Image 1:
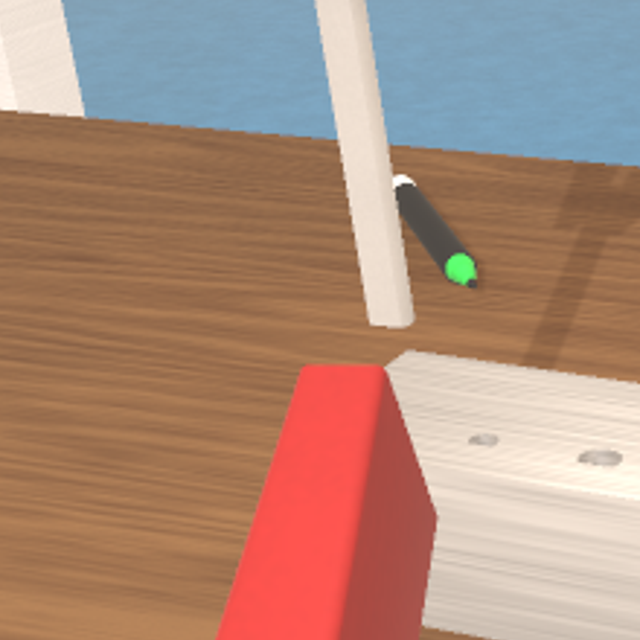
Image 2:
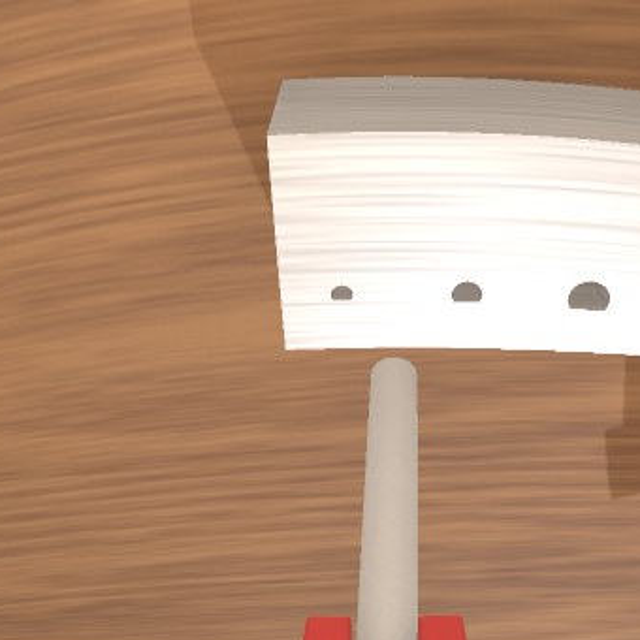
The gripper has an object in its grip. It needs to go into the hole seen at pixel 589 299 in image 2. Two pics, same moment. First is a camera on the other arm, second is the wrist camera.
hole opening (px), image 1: x=600, y=459
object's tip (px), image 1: x=392, y=321
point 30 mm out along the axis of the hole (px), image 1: x=589, y=286
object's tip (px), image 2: x=394, y=375
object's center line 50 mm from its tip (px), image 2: x=387, y=625
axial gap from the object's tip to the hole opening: 21 mm
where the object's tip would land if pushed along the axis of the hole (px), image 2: x=391, y=308
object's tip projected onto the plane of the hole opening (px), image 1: x=406, y=437
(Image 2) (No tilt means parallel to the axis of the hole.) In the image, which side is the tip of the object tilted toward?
Right
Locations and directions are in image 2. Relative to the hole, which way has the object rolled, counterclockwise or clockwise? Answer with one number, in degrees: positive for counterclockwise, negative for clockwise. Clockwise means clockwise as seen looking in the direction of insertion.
0
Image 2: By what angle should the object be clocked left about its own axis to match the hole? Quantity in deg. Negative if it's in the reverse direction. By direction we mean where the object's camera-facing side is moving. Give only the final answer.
0
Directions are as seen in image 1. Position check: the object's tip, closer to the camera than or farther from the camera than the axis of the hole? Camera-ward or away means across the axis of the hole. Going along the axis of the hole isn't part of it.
farther
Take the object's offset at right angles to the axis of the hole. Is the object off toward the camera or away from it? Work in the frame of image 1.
away
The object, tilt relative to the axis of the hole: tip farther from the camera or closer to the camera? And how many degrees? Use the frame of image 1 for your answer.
closer, 1°
